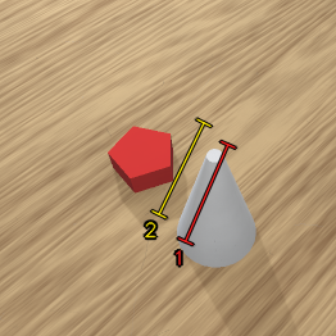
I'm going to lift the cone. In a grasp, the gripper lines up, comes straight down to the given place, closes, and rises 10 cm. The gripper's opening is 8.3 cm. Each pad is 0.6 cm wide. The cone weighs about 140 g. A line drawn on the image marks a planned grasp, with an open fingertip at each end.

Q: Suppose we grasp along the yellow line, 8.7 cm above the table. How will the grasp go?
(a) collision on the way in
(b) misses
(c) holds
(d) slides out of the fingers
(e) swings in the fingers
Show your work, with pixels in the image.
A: Open fingertips: (159, 214) and (203, 122)
Way in: clear.
Between the pads: nothing. They close 1.0 cm to the side of it.
Answer: b
